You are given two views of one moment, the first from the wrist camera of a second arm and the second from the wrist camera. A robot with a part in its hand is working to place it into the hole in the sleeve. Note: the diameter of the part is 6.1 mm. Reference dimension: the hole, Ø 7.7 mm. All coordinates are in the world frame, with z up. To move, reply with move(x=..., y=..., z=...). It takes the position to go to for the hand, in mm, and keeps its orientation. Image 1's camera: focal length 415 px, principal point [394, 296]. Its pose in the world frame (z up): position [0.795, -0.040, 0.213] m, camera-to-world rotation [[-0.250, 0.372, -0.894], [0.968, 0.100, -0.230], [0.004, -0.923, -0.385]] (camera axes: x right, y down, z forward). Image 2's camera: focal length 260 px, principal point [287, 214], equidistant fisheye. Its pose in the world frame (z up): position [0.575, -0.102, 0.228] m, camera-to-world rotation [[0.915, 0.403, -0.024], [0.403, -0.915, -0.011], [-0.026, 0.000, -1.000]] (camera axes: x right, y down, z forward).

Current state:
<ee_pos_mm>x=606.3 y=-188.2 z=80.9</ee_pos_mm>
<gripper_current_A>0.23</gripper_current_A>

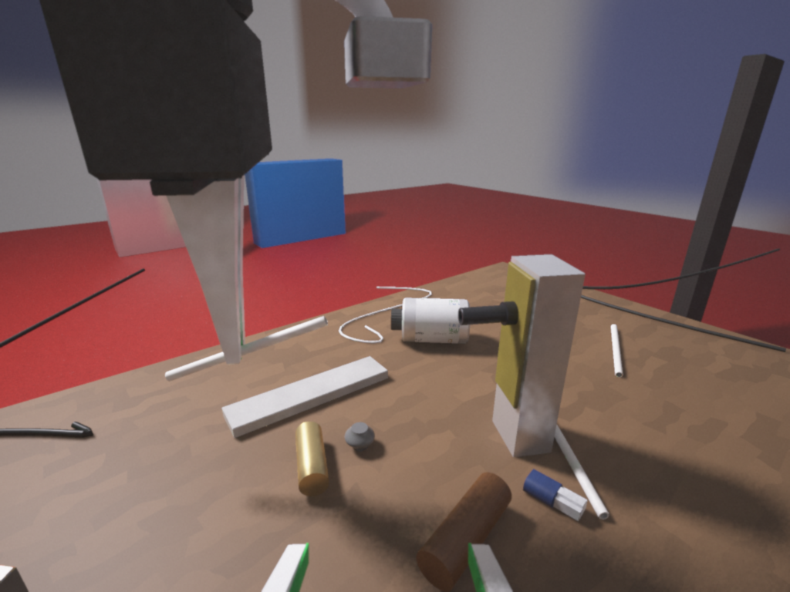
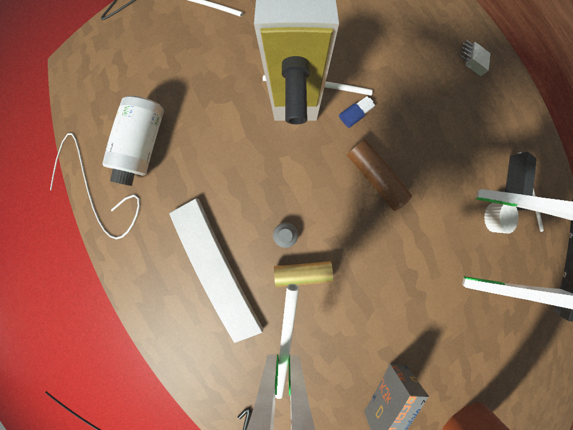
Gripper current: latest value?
0.23 A
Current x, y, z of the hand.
x=606.3 y=-188.2 z=80.9
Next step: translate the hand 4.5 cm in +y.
move(x=606.3, y=-143.2, z=80.9)
